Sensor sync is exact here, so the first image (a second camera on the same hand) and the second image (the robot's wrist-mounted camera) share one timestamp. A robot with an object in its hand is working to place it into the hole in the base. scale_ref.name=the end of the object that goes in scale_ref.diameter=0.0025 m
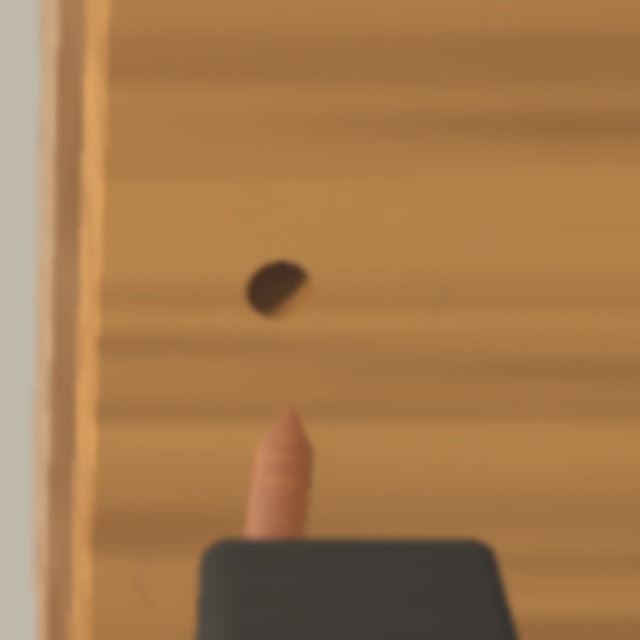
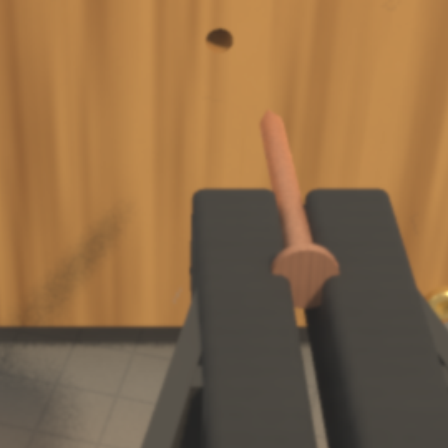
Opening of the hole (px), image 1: [279, 290]
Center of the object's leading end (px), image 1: [291, 409]
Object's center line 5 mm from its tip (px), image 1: [283, 471]
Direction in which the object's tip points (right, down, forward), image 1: [0.16, -0.58, 0.80]
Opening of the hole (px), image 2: [219, 41]
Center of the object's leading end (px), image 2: [268, 111]
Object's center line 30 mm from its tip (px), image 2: [299, 251]
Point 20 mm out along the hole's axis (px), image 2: [229, 130]
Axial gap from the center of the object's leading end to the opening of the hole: 18.4 mm
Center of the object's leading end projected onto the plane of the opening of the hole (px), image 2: [254, 30]
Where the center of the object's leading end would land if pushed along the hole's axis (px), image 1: [256, 216]

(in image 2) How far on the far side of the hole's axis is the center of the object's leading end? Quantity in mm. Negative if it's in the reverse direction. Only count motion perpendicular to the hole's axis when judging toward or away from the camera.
-0.7

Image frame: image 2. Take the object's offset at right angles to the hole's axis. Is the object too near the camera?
Yes

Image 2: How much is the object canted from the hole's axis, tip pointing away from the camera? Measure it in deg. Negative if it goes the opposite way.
9

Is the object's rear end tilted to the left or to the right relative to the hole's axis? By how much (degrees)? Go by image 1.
Left, 9 degrees
